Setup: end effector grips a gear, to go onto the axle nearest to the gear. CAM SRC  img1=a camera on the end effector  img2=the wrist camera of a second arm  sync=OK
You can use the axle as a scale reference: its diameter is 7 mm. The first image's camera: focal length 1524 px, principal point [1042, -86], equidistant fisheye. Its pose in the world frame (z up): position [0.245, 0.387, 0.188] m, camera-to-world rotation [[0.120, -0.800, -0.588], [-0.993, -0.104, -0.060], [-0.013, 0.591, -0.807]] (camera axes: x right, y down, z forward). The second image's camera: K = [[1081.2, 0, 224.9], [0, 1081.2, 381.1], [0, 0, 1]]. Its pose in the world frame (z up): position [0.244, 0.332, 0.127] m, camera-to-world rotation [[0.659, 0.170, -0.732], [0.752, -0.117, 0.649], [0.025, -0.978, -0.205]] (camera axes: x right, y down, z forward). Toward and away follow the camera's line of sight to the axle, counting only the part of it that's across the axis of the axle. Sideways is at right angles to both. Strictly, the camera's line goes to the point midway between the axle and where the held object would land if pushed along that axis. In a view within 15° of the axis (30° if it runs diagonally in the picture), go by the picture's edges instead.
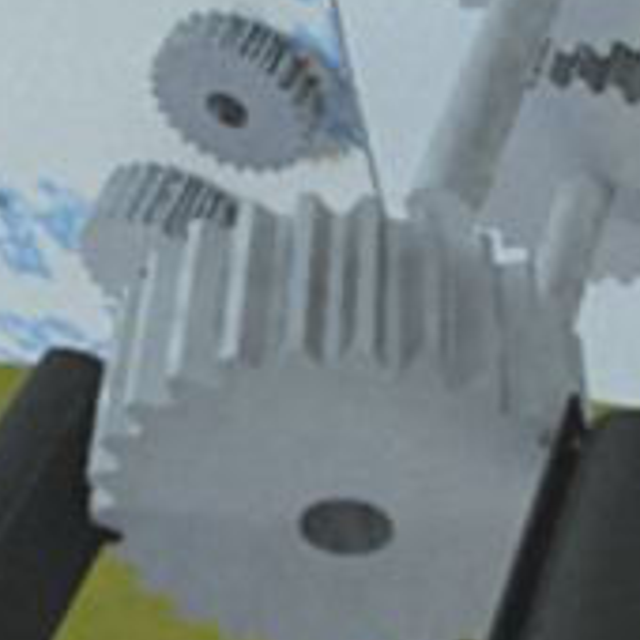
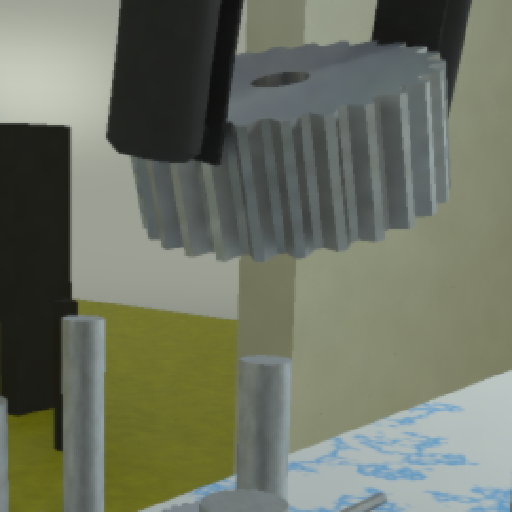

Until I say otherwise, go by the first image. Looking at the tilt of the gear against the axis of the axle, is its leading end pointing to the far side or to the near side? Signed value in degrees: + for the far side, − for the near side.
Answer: 13

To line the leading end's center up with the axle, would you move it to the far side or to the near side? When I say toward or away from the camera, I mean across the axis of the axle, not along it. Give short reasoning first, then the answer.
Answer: The first image: leading end at [348, 374], axle at [439, 213]
The second image: leading end at [294, 201], axle at [266, 359]
Let g be the gap along the axis, d the offset away from the first image's camera, and s the offset to the right in the first image
s ≈ -2.4 mm
In the first image it looks 15.3 mm out along the axis: 0.79 g + 0.61 d + 0.01 s = 15.3
In the second image it looks 20.5 mm out along the axis: 0.98 g + 0.17 d - 0.06 s = 20.5
Solving: g = 21.2 mm, d = -2.3 mm
Answer: Far side

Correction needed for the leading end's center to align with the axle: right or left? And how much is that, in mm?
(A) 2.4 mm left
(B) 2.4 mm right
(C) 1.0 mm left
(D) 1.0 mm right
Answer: B

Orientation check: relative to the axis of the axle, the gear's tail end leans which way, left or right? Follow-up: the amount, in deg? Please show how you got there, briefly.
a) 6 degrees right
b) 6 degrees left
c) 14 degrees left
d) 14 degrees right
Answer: Leading end at [348, 374]
10 mm back along its center line: [346, 469]
If it were straight, that would be at [311, 474]
The difference has a component of 31.3 px right
At about 12.9 px/mm, that's 31.3 / 12.9 = 2.4 mm
Its tail end leans asin(2.4 / 10) = 14° that way, so its leading end points left
Answer: d
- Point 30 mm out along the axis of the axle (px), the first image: [339, 486]
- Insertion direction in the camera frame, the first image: [0.01, -0.59, 0.81]
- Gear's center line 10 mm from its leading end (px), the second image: [285, 124]
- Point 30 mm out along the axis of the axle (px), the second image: [273, 129]
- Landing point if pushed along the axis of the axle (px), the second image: [288, 362]
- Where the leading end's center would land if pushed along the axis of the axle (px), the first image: [421, 189]
